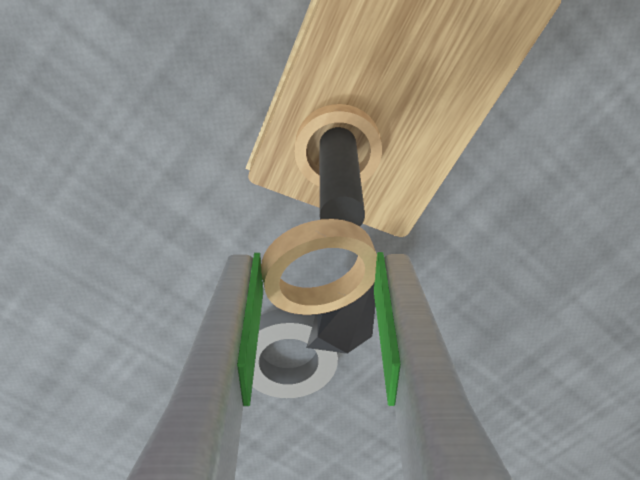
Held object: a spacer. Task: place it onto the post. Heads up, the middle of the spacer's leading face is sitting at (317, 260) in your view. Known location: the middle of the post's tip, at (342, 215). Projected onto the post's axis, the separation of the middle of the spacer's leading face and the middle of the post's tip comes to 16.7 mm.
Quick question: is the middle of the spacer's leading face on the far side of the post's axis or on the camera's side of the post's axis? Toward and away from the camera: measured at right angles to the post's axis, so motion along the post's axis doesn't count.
far side
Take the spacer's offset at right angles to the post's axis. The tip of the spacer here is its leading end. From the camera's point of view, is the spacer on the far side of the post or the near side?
The far side
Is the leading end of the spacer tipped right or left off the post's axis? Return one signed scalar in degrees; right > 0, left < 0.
-12.1
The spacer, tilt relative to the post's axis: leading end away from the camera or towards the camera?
towards
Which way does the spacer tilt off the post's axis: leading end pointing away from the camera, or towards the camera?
towards
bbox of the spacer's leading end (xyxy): [260, 218, 372, 296]
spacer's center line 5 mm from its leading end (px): (322, 275)
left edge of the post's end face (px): (319, 216)
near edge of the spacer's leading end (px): (317, 219)
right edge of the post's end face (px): (365, 215)
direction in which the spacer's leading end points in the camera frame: [-0.22, -0.72, 0.66]
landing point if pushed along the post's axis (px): (317, 220)
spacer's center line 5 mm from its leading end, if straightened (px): (317, 273)
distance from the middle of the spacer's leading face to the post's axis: 7 mm
